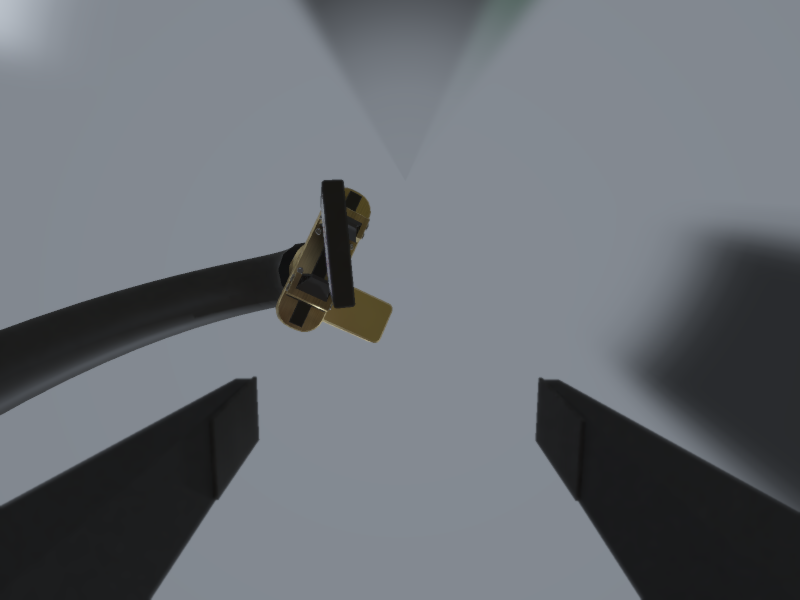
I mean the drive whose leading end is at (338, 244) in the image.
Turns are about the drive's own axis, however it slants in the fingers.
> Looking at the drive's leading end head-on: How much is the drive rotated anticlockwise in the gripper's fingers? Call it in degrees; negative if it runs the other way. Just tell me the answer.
30
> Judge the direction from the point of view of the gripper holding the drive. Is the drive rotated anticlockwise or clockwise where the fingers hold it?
clockwise
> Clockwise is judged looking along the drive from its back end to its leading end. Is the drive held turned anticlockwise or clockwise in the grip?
clockwise
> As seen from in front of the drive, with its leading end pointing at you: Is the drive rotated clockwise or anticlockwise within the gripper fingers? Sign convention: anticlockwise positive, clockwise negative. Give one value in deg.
30
